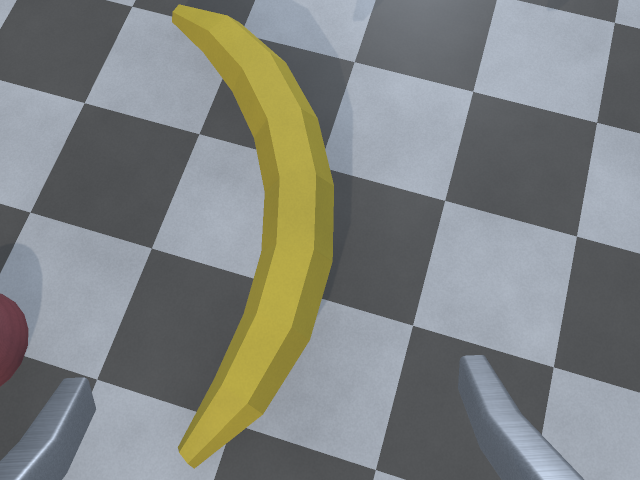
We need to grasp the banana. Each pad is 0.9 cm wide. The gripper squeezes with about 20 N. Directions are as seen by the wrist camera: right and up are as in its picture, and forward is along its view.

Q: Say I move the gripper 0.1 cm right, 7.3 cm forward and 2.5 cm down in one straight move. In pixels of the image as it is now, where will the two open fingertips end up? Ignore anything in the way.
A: (180, 413) and (410, 400)

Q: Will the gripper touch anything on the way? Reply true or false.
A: false

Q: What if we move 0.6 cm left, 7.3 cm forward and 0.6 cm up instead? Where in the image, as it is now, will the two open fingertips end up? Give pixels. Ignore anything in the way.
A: (158, 317) and (388, 304)

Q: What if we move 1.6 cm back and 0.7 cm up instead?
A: (57, 381) and (480, 357)
